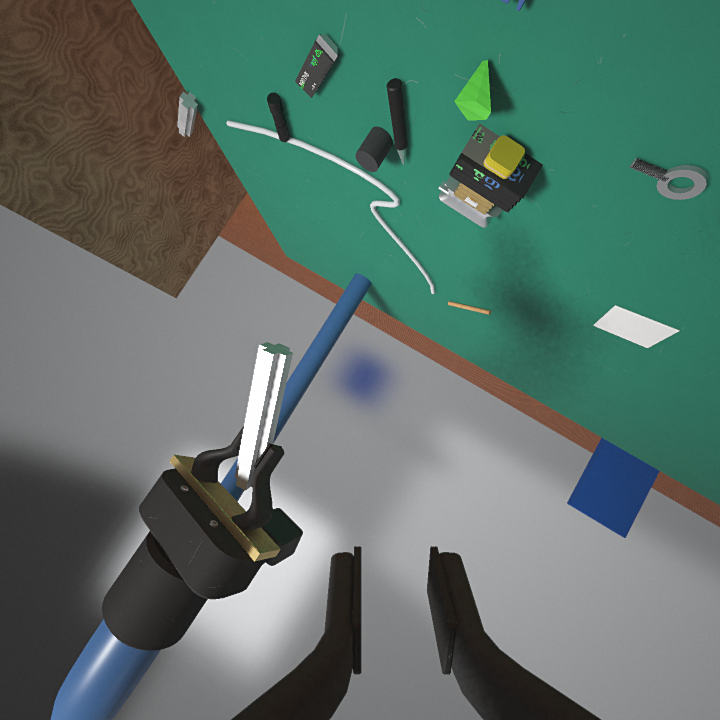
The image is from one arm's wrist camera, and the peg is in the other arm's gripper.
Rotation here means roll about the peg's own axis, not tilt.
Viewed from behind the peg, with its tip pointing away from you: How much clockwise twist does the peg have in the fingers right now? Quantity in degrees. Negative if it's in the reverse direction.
+17
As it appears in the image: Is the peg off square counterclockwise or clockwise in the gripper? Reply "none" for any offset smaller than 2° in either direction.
counterclockwise
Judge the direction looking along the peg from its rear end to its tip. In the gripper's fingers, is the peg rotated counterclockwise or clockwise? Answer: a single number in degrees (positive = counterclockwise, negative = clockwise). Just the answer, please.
-17
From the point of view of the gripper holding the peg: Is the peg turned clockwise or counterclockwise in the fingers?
clockwise
